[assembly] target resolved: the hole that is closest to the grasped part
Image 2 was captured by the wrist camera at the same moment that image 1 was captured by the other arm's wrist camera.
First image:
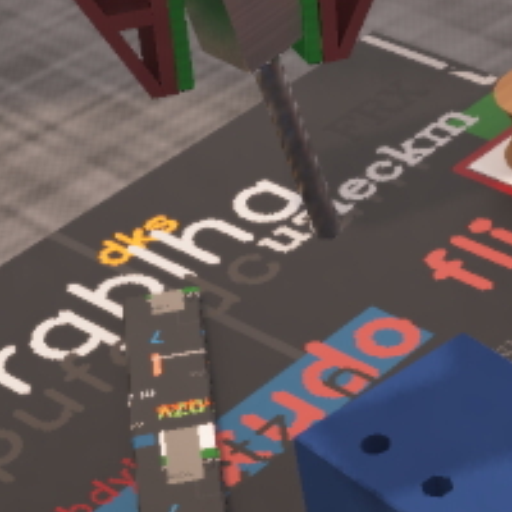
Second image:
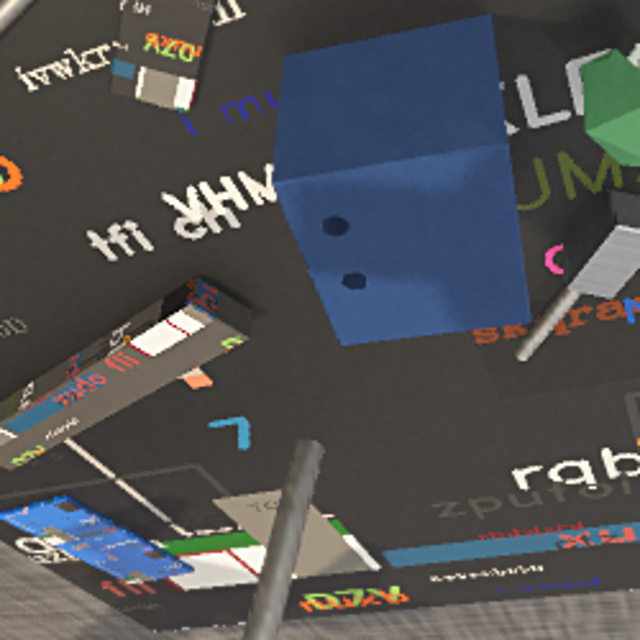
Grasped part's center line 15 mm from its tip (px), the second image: (285,538)
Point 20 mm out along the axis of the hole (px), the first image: (362,349)
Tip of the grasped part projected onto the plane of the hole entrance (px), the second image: (321,224)
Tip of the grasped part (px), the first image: (330,234)
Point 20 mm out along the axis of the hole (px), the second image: (331,317)
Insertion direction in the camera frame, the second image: [0.05, -0.79, 0.61]
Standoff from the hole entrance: 43 mm
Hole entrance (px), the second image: (335,226)
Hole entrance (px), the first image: (375,444)
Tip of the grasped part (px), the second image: (310,442)
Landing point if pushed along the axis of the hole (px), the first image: (361,448)
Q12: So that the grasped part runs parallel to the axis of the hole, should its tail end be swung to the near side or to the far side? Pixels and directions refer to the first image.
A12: Far side
